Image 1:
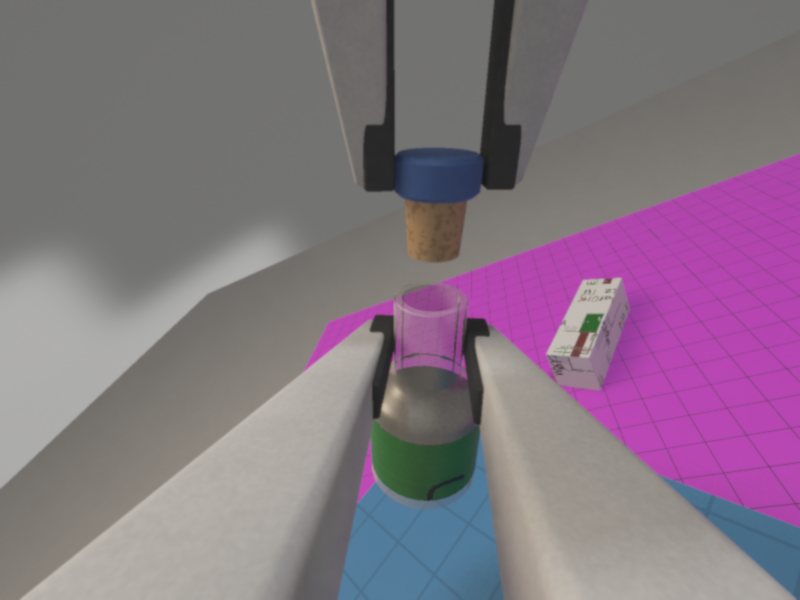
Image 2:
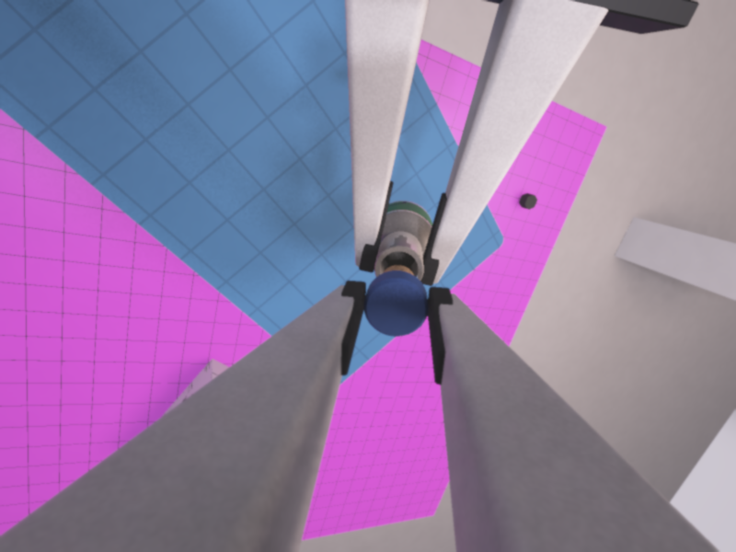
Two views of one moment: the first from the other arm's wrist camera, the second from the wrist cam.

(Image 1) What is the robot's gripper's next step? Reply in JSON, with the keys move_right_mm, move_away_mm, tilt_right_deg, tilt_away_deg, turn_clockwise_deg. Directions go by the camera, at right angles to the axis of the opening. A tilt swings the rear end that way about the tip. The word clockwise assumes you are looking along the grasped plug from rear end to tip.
{"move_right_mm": -0.1, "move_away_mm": -0.1, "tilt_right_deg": 0, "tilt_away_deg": 0, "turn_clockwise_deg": 0}

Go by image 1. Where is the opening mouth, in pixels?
(431, 297)

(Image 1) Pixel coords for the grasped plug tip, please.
(433, 252)

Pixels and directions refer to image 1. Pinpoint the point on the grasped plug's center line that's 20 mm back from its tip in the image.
(437, 170)

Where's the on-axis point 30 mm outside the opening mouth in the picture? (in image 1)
(436, 182)

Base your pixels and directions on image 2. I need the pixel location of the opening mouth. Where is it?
(398, 269)

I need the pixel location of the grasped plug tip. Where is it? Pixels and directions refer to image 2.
(397, 281)

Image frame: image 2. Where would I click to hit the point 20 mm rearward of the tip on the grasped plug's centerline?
(396, 304)

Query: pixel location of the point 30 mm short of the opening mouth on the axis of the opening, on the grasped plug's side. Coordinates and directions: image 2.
(396, 301)

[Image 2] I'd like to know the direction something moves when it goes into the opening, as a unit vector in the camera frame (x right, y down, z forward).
[0.10, -0.35, 0.93]

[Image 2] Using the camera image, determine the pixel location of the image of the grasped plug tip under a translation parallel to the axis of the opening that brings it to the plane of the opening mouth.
(398, 270)

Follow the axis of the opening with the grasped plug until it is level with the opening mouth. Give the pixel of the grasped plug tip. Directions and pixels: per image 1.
(431, 297)
